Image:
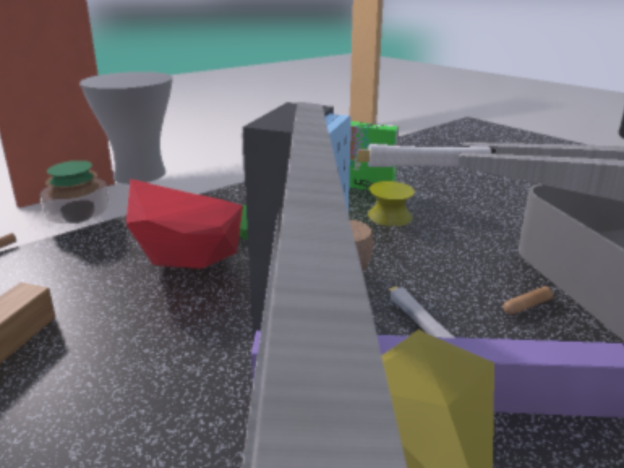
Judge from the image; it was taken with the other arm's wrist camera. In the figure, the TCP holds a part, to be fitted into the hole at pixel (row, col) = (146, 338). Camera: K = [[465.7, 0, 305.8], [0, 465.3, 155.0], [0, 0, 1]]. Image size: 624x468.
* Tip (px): (357, 155)
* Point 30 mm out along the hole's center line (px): (391, 152)
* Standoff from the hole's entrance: 15 mm
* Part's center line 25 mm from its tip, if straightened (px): (405, 161)
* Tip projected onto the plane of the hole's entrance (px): (330, 151)
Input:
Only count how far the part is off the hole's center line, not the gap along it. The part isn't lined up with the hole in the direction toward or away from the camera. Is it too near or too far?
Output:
Too near
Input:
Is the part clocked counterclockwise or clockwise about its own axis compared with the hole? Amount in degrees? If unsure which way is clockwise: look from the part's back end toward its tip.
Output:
Hard to tell from this view: somewhere between 12° clockwise and 49° counterclockwise. I'd look again from closer, or from another side.
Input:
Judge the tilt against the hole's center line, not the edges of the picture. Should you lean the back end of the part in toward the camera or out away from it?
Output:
toward
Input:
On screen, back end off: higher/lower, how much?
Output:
Higher, 6°
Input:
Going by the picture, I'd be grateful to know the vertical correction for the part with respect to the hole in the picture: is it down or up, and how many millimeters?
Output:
Up, 3 mm
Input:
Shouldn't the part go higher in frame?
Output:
Yes
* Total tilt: 21°
